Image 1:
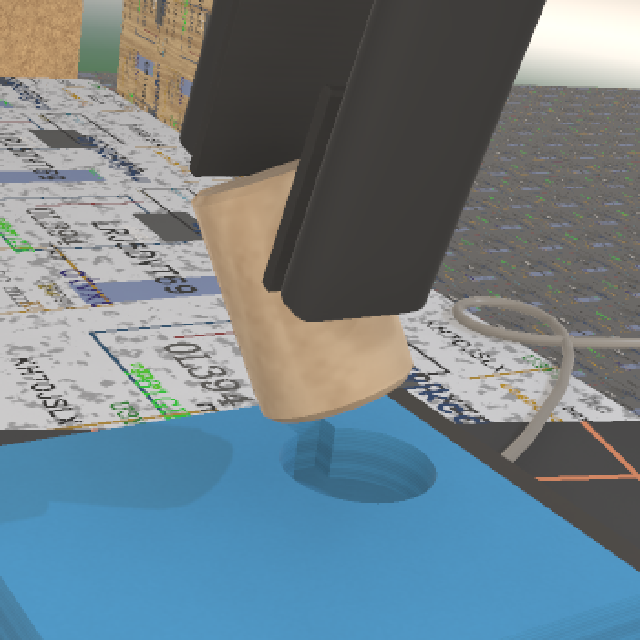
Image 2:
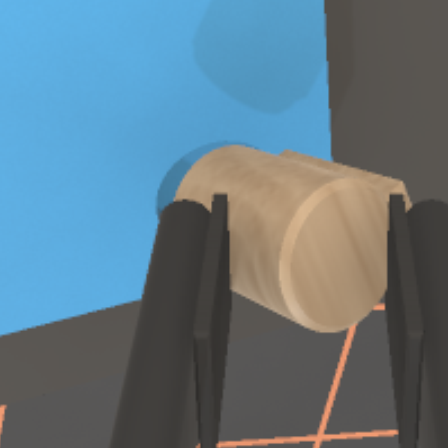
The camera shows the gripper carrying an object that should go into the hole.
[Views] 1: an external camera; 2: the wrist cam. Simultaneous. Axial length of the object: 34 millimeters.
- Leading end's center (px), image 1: (339, 394)
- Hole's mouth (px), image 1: (357, 463)
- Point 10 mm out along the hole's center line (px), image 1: (366, 403)
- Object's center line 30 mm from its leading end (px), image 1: (278, 201)
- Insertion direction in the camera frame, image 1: [-0.13, 0.96, 0.26]
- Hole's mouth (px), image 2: (218, 196)
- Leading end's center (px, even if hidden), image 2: (225, 209)
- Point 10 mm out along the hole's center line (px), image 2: (231, 226)
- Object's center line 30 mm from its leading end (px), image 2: (328, 250)
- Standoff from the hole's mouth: 13.2 mm
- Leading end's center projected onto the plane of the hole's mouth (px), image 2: (208, 170)
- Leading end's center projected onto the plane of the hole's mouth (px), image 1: (328, 474)

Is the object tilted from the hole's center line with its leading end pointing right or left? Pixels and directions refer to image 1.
Right

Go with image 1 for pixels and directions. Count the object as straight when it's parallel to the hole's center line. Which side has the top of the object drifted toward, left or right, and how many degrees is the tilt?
Left, 25°

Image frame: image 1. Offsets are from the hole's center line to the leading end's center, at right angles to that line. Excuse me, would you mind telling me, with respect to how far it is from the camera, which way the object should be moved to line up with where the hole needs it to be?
Farther from the camera

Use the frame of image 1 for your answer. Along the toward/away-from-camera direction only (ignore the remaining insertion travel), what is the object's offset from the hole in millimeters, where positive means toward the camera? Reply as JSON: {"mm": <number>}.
{"mm": 5.1}

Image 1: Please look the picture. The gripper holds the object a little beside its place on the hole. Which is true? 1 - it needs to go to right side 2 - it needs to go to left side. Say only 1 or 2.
1

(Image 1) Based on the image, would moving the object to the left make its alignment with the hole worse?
Yes

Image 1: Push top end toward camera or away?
toward

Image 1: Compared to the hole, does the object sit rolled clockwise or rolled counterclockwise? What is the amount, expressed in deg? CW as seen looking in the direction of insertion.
Counterclockwise, 13 deg

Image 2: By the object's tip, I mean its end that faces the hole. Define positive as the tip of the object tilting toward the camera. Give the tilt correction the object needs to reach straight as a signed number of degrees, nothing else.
11

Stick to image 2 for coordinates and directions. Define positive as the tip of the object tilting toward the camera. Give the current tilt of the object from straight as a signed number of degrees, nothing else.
-11
